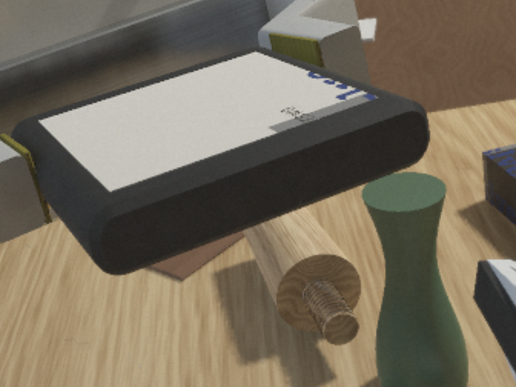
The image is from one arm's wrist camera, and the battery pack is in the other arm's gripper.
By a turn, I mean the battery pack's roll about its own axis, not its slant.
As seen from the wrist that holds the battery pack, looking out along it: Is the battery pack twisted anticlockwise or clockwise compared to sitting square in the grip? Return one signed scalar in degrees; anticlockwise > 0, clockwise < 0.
1.9

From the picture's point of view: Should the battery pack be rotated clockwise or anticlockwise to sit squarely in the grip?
anticlockwise

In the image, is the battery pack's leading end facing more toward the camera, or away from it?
toward
